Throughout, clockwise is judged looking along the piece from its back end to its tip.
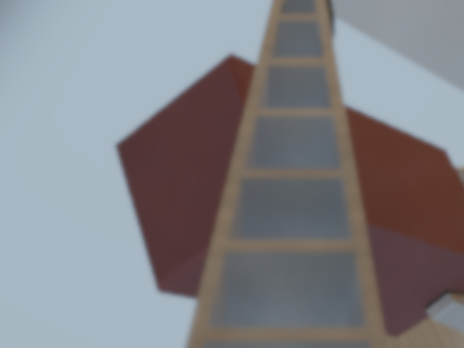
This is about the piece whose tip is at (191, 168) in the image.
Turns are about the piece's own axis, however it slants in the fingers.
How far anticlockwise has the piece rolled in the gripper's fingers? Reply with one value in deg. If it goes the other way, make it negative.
5

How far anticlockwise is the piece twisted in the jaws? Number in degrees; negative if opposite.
5

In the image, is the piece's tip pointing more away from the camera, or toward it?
Toward
